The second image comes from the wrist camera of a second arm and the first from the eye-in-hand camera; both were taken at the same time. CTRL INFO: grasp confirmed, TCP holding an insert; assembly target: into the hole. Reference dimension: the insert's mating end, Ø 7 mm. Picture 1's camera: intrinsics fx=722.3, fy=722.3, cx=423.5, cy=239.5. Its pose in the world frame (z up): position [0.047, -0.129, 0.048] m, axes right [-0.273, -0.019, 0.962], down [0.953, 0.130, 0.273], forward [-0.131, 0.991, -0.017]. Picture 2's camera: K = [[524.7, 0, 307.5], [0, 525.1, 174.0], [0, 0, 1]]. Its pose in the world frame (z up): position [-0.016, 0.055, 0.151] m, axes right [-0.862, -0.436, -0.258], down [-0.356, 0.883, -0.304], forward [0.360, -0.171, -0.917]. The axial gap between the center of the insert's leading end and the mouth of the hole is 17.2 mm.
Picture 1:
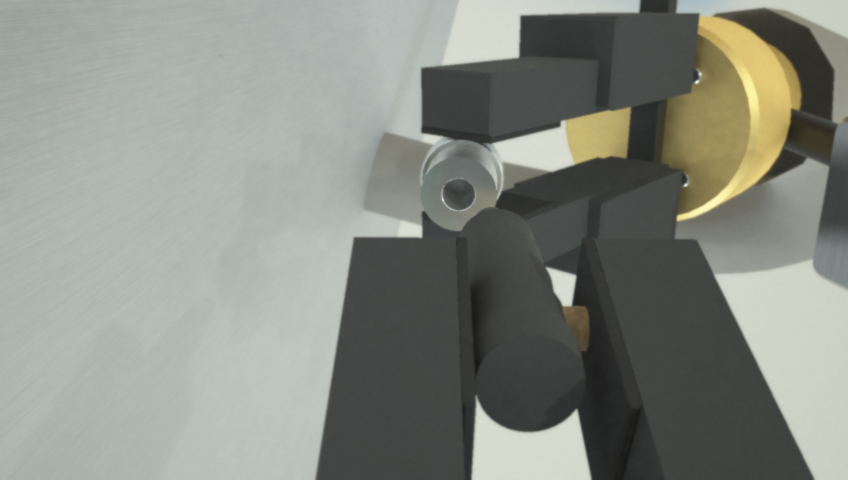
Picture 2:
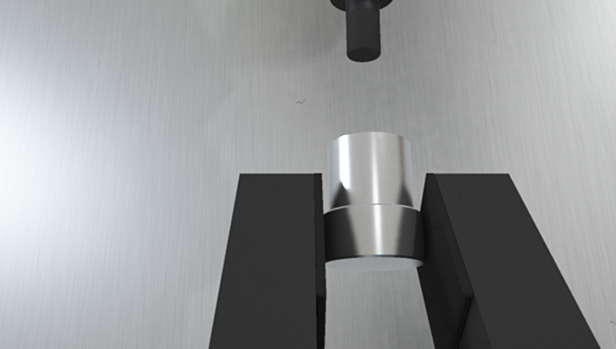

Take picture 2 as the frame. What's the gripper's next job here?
Swing the insert's back end 5° away from the camera, pivoting on its tip. Shift the insert 7 mm away from the camera. Then slide it straight in.
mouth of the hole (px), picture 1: [458, 194]
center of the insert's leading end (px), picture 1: [490, 223]
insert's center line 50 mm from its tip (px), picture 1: [518, 337]
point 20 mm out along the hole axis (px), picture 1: [453, 221]
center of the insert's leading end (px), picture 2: [363, 55]
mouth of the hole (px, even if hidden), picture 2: [368, 147]
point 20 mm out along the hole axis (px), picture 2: [365, 61]
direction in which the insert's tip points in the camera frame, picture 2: [0.00, 0.97, -0.23]
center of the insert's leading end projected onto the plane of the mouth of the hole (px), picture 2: [366, 134]
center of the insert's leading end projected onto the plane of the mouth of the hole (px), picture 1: [491, 200]
